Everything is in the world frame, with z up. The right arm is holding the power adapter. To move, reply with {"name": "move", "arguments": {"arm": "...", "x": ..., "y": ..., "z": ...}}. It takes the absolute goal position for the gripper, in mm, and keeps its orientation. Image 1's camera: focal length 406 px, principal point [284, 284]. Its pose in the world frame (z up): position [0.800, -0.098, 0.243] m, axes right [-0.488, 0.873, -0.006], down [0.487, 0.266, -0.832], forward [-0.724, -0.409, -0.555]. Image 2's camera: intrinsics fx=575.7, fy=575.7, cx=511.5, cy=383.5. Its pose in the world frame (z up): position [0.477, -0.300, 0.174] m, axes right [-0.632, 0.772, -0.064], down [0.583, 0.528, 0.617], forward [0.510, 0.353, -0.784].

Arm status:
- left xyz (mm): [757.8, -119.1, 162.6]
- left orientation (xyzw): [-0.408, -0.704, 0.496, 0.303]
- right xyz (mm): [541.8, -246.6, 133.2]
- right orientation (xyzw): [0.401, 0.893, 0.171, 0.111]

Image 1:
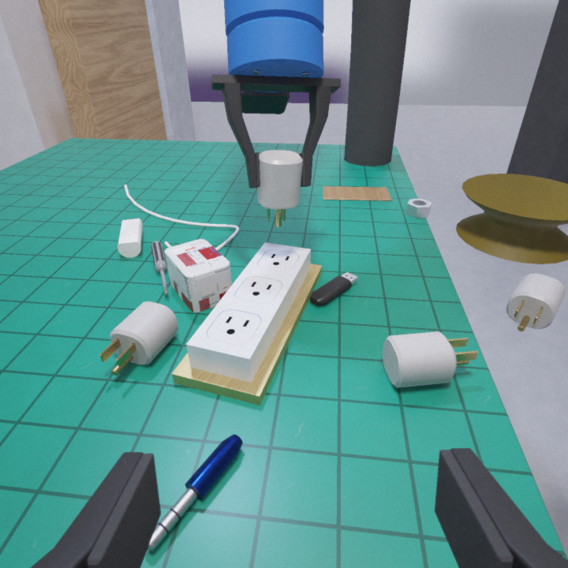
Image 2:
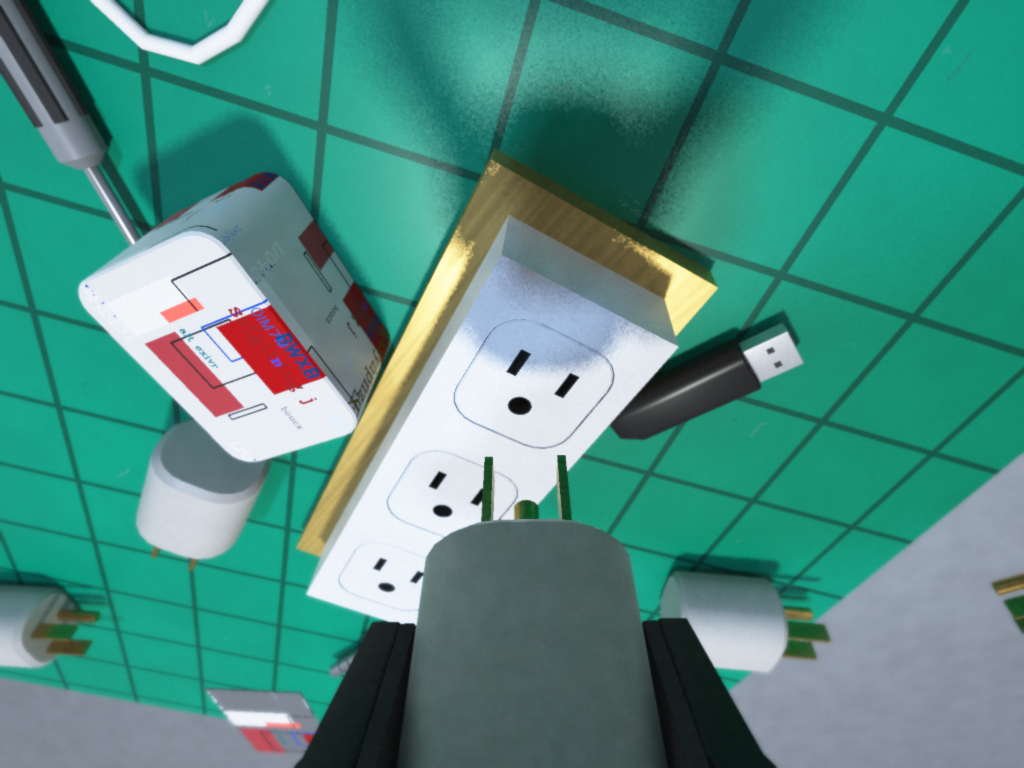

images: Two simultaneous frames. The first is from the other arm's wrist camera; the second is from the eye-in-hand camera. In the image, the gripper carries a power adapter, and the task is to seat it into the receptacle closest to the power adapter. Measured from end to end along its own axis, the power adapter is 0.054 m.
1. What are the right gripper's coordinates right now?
[541.8, -246.6, 133.2]

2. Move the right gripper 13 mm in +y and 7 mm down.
{"name": "move", "arguments": {"arm": "right", "x": 541.8, "y": -233.6, "z": 126.2}}
